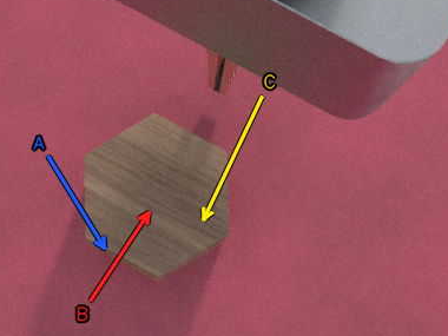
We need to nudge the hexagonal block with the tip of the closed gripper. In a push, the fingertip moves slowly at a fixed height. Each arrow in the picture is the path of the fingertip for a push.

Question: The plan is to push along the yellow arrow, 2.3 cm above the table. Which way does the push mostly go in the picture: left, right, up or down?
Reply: down

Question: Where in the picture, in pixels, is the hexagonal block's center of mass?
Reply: (156, 201)

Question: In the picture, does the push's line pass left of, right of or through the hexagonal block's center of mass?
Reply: Right of it

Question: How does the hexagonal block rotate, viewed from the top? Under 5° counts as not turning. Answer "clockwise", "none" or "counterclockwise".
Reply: clockwise
